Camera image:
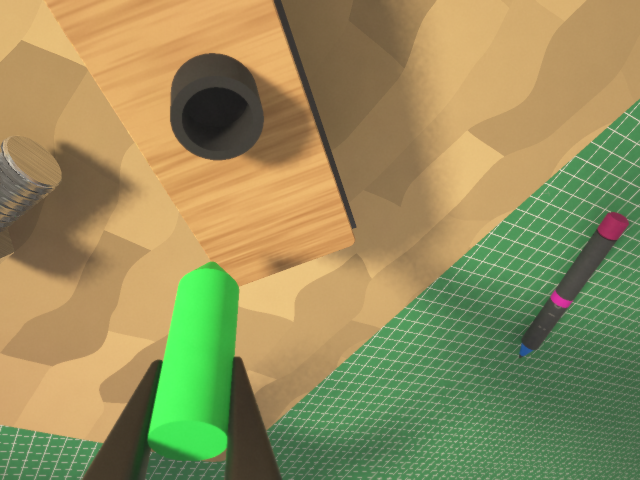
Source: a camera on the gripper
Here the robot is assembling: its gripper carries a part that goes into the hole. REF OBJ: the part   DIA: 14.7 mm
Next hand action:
Tilt the part's rear end 8 degrees right, pivoting on its tip. Shift the part 4 mm right and 39 mm closer to the camera. Then slide it straight in.

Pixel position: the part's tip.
[212, 265]

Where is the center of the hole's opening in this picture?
[217, 120]

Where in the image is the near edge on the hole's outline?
[215, 87]

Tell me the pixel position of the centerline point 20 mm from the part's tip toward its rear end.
[204, 326]

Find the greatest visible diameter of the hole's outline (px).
71

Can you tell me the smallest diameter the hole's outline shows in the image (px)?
64

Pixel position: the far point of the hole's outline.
[220, 151]

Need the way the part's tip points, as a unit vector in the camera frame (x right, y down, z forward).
[-0.07, -0.65, 0.76]

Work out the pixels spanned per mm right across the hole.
4.8

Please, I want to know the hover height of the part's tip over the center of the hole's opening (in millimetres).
2

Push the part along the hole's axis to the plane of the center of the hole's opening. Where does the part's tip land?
[211, 259]

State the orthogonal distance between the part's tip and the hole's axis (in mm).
40
